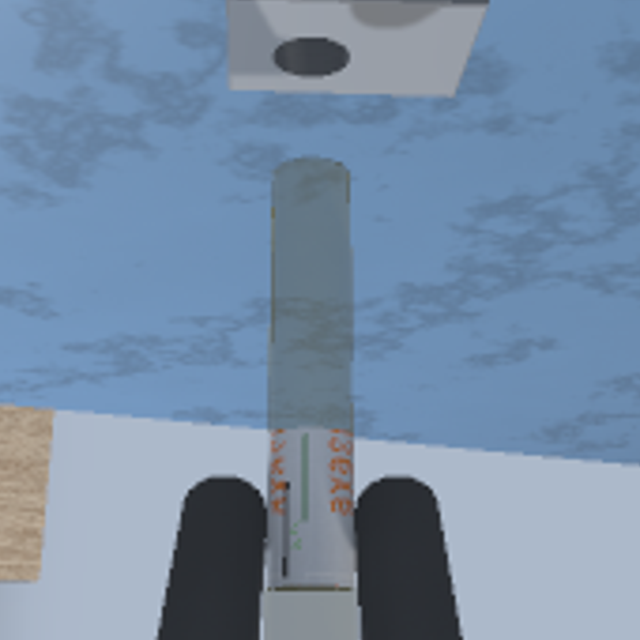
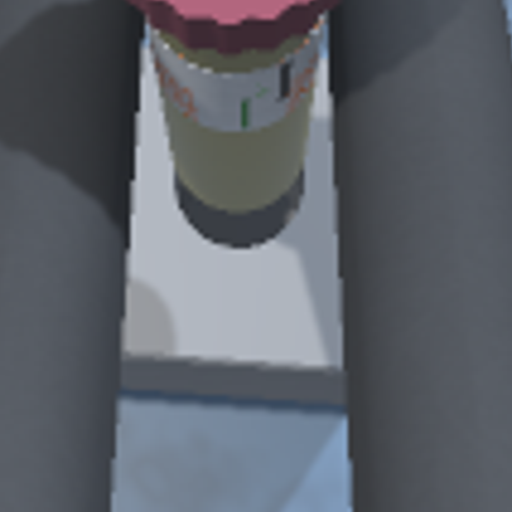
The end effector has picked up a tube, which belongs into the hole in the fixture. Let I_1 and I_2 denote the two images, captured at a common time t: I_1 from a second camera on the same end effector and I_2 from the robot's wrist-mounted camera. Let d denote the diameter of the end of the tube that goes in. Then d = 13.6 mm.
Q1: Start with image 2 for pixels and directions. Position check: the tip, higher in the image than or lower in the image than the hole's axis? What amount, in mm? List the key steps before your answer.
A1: Tip at (238, 140), hole at (239, 178)
Gap along the axis ≈ 22.7 mm
Pushed straight in, it lands at (239, 176)
Its miss has a component of 2.7 px toward the top of the picture
Scale that way ≈ 9.72 px/mm
Offset = 2.7 / 9.72 = 0.3 mm
=> 0.3 mm higher
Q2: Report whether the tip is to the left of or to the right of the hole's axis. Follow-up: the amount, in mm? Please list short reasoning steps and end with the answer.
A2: Tip at (238, 140), hole at (239, 178)
Gap along the axis ≈ 22.7 mm
Pushed straight in, it lands at (239, 176)
Its miss has a component of 0.2 px to the left
Scale that way ≈ 9.25 px/mm
Offset = 0.2 / 9.25 = 0.0 mm
=> 0.0 mm
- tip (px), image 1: (311, 171)
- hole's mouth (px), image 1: (311, 57)
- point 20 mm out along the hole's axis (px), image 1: (311, 157)
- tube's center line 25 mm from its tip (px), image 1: (311, 307)
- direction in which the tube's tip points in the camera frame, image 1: [0.00, -0.93, 0.36]
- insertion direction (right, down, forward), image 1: [0.00, -0.93, 0.36]
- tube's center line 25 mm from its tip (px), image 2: (237, 93)
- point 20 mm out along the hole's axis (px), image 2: (238, 148)
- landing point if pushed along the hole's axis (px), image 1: (311, 58)
